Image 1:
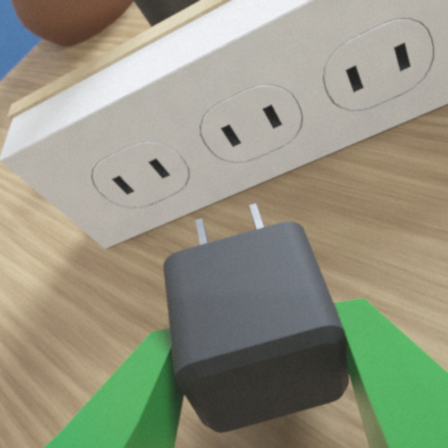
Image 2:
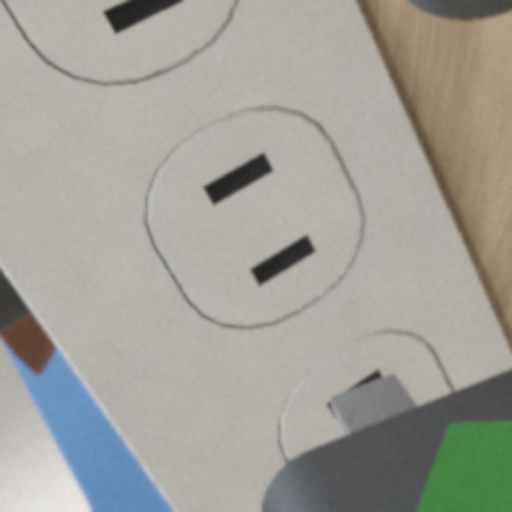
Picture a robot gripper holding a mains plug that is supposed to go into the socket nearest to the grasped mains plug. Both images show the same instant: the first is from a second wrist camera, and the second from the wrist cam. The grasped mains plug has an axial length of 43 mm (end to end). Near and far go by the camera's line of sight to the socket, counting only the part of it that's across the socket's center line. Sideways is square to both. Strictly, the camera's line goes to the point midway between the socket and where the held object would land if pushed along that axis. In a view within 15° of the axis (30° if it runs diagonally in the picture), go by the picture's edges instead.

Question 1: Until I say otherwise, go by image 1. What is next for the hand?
Swing the mains plug's back end 6° left and 3° farther from the camera, pivoting on its tip. Roll it 16° counterclockwise, as seen from its back end. Move the mains plug 9.3 mm right. Then slide it straight in.
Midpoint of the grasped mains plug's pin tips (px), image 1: (228, 220)
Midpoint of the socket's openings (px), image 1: (251, 126)
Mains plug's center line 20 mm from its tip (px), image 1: (245, 286)
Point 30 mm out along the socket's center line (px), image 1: (266, 204)
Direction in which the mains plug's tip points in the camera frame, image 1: [-0.20, -0.69, 0.70]
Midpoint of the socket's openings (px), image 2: (261, 220)
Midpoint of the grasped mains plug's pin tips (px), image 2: (372, 447)
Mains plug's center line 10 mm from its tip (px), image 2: (408, 505)
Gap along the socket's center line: 33.1 mm
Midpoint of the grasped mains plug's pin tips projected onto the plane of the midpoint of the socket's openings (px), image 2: (269, 288)
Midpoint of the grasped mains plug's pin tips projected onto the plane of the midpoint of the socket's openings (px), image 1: (218, 132)
